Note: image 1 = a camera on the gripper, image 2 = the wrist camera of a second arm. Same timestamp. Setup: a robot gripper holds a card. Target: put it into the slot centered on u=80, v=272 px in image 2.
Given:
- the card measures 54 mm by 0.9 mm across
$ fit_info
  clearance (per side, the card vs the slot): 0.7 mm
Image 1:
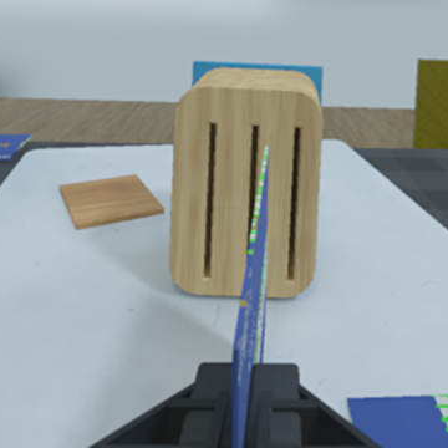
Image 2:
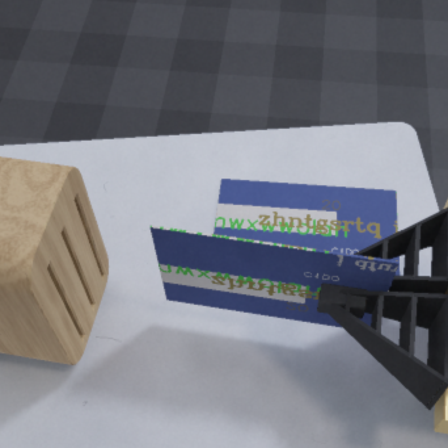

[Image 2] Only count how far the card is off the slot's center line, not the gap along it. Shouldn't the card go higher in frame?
No
